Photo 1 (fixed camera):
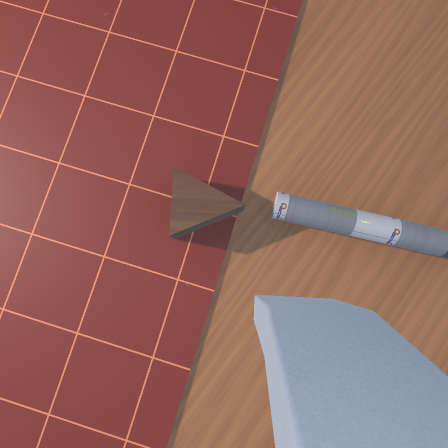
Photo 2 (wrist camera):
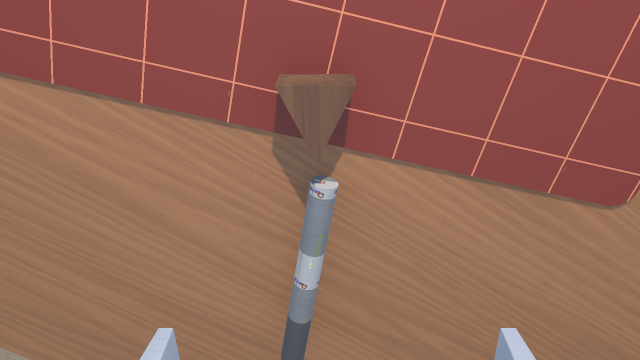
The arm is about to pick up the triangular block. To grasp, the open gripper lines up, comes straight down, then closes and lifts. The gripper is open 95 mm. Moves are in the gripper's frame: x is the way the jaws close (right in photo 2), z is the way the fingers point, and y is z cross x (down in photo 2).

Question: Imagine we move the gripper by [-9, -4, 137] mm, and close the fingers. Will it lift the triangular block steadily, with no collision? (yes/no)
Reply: yes

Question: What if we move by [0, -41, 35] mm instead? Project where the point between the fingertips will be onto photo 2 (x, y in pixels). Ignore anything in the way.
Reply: [333, 168]

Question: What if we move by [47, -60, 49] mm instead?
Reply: [475, 97]

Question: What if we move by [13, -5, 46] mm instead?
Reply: [368, 242]

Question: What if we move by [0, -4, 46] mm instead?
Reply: [334, 244]
